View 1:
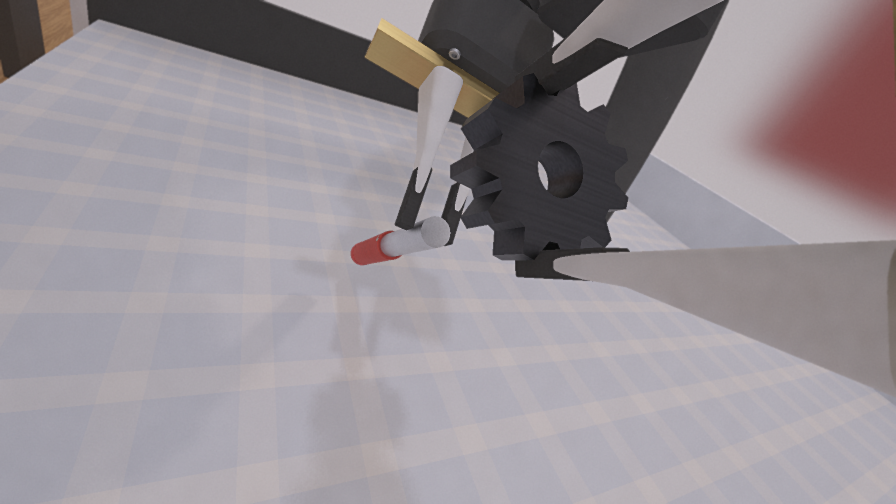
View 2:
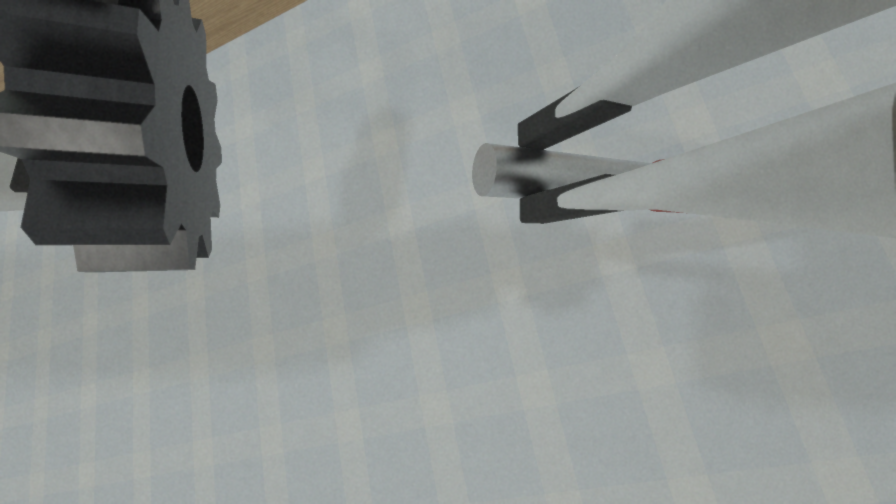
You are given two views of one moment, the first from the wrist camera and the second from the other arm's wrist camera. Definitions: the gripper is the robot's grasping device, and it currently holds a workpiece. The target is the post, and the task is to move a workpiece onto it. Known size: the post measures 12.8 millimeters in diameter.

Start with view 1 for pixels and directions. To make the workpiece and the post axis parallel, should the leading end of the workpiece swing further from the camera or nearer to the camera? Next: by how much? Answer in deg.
Nearer, 1.5°
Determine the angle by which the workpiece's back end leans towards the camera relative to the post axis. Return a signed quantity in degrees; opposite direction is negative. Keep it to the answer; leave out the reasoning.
1.5
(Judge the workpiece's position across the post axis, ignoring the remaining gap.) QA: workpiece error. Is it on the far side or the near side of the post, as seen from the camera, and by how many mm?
Far side, 5 mm
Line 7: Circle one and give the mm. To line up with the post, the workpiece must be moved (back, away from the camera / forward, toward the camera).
Forward, toward the camera, 5 mm
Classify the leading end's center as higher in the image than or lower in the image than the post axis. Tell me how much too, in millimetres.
Higher, 6 mm
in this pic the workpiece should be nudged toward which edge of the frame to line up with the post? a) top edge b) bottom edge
b
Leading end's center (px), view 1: (527, 180)
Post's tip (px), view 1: (435, 231)
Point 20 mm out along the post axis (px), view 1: (458, 225)
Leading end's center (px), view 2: (193, 129)
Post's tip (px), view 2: (483, 169)
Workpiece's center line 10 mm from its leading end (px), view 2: (117, 123)
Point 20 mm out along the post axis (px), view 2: (404, 162)
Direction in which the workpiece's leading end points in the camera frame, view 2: [0.93, -0.01, 0.37]
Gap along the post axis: 58 mm
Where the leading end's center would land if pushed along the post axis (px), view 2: (499, 161)
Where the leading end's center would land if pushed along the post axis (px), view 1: (440, 214)
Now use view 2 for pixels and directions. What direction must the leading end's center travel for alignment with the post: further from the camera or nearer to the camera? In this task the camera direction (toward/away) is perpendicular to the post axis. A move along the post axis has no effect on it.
Further
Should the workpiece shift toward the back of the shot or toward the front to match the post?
Toward the back
